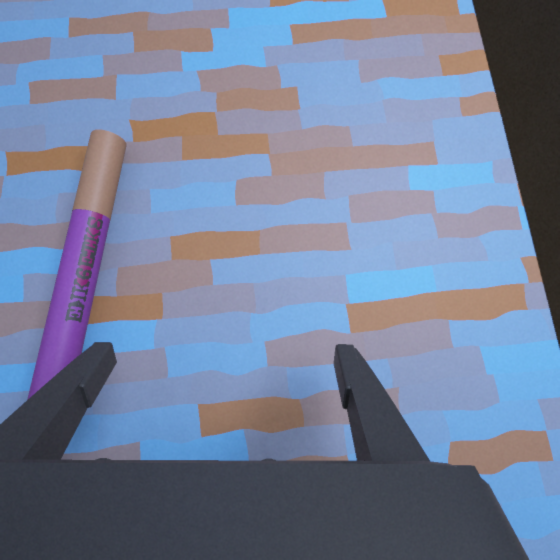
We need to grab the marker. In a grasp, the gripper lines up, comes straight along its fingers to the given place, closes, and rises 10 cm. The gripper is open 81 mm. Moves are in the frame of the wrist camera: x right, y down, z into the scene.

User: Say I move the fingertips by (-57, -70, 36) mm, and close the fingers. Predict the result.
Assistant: It's held firmly, and lifts cleanly.

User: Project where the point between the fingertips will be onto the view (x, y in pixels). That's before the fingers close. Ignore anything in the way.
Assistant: (115, 189)

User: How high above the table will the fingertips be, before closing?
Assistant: 10 mm
